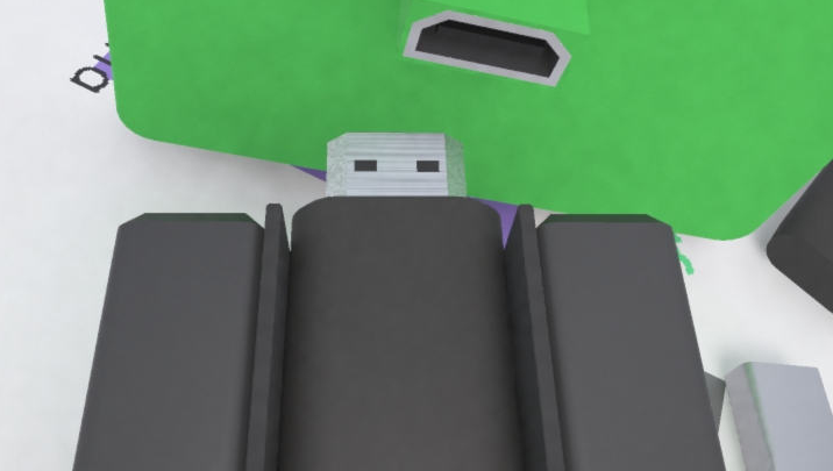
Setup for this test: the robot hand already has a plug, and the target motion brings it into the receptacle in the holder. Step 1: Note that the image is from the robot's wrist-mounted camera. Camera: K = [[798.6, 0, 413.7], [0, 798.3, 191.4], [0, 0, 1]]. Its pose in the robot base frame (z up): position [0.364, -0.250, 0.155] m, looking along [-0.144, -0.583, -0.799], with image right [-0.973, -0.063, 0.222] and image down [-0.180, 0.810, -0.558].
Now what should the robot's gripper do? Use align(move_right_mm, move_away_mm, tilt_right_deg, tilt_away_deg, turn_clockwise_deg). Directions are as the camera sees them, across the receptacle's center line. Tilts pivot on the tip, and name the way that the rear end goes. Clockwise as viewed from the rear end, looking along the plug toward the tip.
align(9.3, -7.1, -5, -4, 10)
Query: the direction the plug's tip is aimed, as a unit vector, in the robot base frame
[0.11, -0.99, 0.06]
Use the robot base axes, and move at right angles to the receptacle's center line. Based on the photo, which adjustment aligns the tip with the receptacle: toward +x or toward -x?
-x
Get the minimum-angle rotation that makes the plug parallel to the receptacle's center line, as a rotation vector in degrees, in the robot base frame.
[3, 0, -6]
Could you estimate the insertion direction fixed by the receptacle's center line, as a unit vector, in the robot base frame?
[0.01, -1.00, 0.00]
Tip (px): (395, 143)
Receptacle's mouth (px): (490, 47)
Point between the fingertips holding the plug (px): (397, 248)
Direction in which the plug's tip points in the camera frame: [-0.03, -0.86, 0.52]
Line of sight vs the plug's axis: 55.3°
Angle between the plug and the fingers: 0.0°
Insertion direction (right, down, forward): [0.05, -0.81, 0.58]
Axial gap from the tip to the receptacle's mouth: 7.4 mm
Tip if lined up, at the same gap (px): (490, 100)
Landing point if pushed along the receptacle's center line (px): (400, 91)
